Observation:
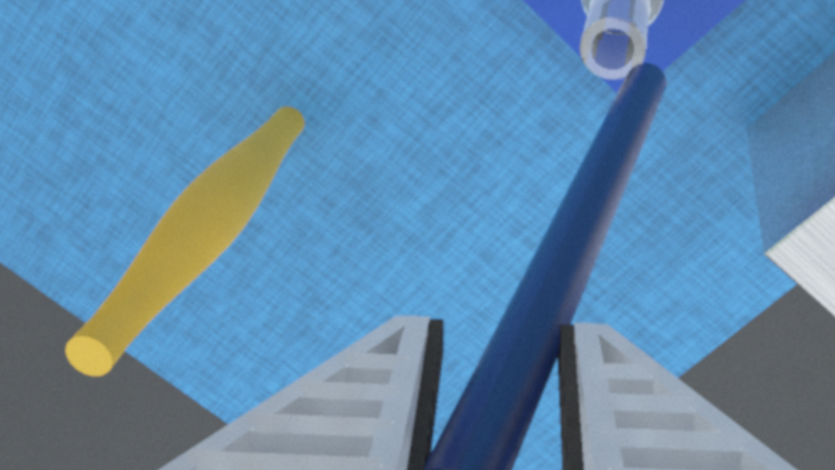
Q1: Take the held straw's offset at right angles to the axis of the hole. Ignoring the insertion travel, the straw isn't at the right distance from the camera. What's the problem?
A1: It's too far from the camera.

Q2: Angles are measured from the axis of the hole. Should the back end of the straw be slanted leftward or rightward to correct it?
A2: It should be slanted rightward.

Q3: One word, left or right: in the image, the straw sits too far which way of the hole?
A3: right

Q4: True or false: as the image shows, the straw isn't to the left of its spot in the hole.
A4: True

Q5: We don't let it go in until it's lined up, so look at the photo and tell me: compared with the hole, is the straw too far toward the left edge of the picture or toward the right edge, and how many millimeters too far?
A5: Toward the right edge, 7.7 mm
